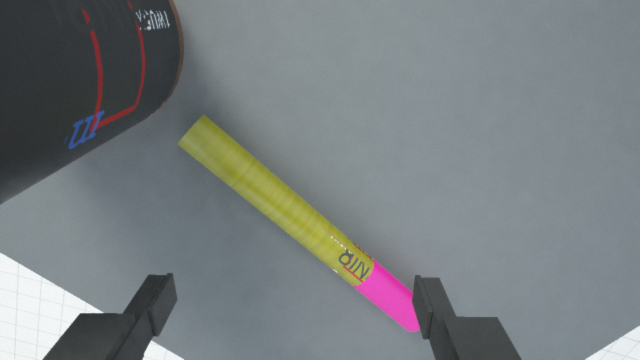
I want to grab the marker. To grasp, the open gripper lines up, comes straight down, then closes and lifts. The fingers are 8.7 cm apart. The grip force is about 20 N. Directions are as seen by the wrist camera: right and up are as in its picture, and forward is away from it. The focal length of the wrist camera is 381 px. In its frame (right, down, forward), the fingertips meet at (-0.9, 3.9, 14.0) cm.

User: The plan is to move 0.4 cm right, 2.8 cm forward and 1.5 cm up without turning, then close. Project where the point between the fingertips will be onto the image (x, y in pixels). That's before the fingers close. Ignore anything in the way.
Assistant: (307, 234)

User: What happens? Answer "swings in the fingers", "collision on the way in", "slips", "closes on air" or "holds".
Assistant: slips
